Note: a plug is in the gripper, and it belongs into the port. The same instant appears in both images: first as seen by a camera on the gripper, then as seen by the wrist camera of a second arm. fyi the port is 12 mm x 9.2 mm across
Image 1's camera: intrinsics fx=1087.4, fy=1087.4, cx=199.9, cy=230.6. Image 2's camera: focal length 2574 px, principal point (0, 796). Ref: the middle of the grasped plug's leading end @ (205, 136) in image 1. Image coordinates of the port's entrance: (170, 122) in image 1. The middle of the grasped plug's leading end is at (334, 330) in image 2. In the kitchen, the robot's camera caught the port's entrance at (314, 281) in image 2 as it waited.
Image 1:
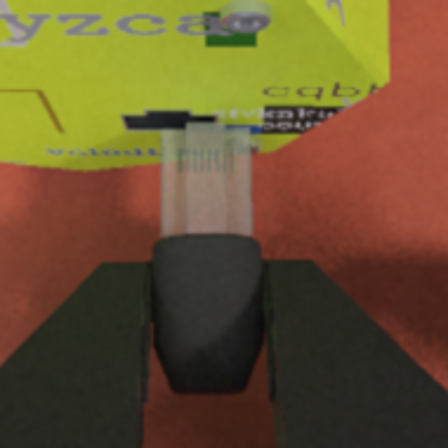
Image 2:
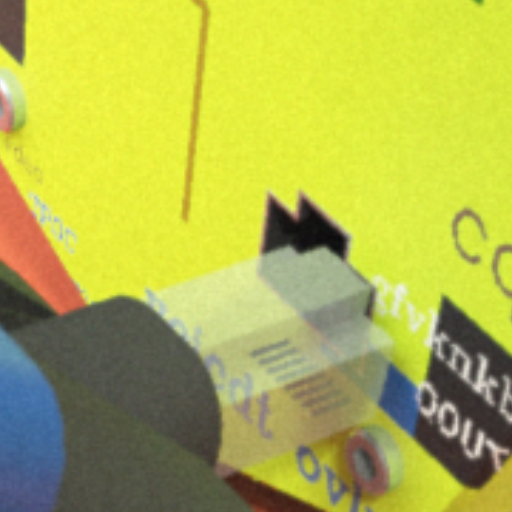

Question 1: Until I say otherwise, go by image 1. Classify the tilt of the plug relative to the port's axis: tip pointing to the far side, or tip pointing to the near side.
far side
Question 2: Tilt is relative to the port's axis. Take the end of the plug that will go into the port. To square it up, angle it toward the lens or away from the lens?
Toward the lens
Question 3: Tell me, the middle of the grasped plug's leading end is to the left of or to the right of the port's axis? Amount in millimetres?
right, 5 mm
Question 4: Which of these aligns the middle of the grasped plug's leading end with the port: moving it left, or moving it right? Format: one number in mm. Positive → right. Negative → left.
-5
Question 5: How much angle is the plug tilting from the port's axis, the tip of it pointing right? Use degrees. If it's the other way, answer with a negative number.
-1
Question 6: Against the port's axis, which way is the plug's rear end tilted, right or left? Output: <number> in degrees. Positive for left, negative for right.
-1
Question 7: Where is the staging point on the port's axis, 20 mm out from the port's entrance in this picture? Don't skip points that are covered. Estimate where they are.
(167, 270)
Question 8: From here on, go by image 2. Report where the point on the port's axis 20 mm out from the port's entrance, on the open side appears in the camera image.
(76, 377)
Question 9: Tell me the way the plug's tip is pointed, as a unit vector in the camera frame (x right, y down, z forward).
[0.83, -0.36, 0.43]
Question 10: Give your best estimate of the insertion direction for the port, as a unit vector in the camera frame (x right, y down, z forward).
[0.85, -0.39, 0.36]
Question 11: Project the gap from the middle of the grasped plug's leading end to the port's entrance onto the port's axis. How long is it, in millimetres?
2 mm
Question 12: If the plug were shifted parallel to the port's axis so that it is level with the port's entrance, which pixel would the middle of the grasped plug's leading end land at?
(355, 322)
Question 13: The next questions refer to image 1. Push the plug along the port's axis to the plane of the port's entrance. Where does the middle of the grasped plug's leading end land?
(205, 123)
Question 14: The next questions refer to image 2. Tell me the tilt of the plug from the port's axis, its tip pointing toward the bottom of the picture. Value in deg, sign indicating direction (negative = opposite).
2
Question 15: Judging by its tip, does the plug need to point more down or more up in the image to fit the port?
up
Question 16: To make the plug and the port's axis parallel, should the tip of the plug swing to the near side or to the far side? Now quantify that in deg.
near side, 4°
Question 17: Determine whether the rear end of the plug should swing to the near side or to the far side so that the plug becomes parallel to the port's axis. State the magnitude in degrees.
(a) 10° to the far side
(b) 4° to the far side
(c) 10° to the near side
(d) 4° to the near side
b
